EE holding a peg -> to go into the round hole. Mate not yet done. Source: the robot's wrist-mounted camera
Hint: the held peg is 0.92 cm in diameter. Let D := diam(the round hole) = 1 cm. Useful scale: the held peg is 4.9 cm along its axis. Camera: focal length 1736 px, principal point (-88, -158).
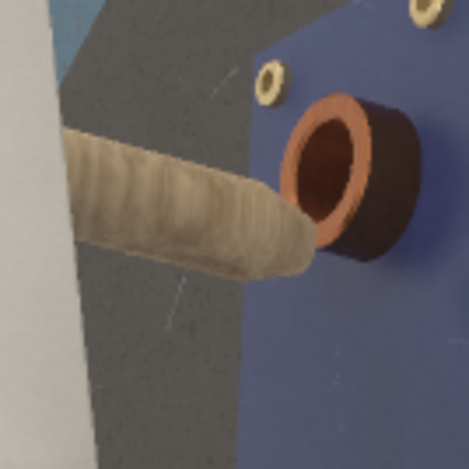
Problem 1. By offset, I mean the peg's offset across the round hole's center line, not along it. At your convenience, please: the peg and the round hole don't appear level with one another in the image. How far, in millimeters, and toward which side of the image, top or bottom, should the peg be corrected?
Toward the top, 7.4 mm

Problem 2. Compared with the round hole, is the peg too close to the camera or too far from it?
Too close

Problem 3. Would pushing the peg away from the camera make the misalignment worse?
No

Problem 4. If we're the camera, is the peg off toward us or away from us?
toward us
